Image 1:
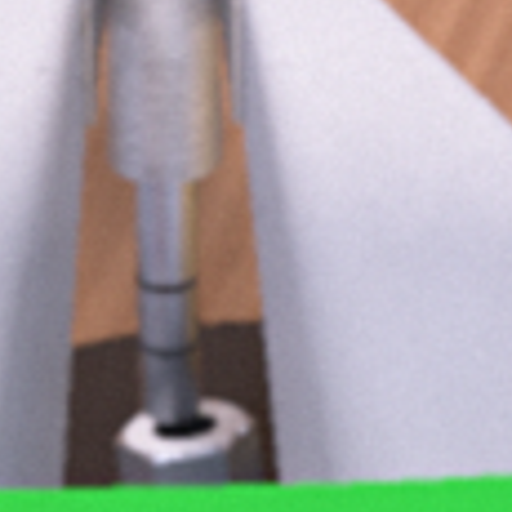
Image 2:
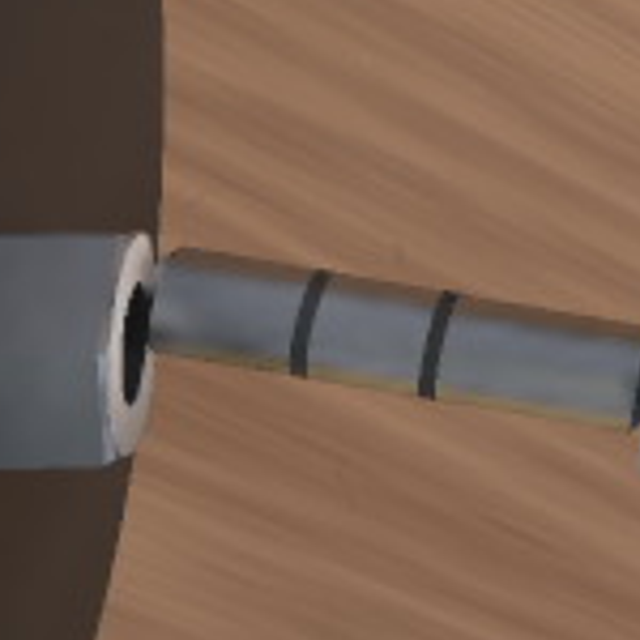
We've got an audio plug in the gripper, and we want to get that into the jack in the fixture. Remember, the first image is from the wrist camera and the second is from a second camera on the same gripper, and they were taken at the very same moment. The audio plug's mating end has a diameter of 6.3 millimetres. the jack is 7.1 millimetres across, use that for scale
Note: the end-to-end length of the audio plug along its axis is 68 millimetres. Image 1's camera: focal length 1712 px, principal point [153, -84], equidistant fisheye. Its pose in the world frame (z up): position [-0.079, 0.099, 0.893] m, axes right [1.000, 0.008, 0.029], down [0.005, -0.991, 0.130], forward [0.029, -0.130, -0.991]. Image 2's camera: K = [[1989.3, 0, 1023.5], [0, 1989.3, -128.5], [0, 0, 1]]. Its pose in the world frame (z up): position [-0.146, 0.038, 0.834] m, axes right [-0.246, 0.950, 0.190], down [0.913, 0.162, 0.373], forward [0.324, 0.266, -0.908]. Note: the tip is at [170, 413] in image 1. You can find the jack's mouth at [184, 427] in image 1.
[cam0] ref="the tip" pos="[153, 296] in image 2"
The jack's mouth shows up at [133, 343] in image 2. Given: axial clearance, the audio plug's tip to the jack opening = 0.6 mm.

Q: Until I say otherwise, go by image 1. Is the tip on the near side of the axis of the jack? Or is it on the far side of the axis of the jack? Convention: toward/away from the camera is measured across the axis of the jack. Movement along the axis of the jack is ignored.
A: far side
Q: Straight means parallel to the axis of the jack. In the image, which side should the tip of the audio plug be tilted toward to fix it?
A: Right
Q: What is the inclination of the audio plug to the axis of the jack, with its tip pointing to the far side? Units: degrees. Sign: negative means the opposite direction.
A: +10
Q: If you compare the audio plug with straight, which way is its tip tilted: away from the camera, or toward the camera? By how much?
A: Away from the camera, 10 degrees
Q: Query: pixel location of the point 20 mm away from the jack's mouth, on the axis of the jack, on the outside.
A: [157, 248]
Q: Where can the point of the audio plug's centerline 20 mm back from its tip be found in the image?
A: [166, 248]
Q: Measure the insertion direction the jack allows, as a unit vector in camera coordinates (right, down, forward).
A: [0.14, 0.98, 0.13]
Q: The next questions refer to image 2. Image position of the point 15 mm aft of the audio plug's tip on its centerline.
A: [408, 339]
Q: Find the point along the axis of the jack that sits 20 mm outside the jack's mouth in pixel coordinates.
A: [489, 335]
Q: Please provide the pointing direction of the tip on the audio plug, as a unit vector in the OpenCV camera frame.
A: [-0.98, -0.19, -0.09]
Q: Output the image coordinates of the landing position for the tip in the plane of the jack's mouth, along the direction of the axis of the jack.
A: [142, 296]
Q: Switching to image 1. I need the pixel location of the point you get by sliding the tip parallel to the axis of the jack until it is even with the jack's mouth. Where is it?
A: [170, 418]
